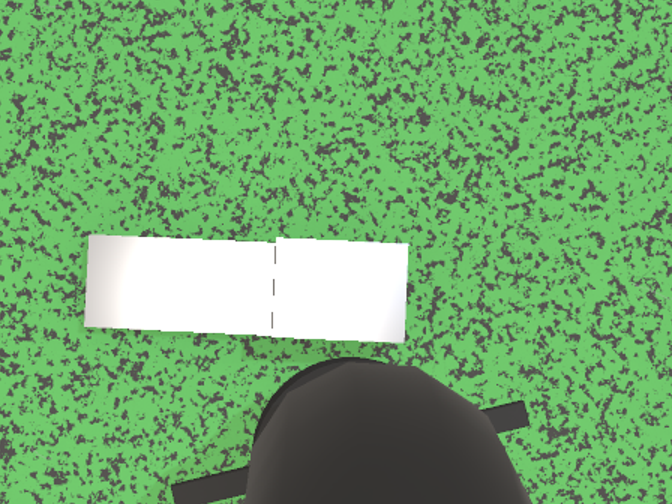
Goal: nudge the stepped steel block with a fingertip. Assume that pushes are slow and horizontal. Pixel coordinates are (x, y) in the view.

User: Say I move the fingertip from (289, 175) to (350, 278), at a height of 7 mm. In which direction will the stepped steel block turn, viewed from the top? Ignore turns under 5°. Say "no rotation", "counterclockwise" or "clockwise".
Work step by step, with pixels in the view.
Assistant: In the view, it goes mostly down.
The center of mass is at (290, 289).
The push's line passes right of the center of mass.
Pushing down, right of the center of mass, turns it clockwise.
Answer: clockwise
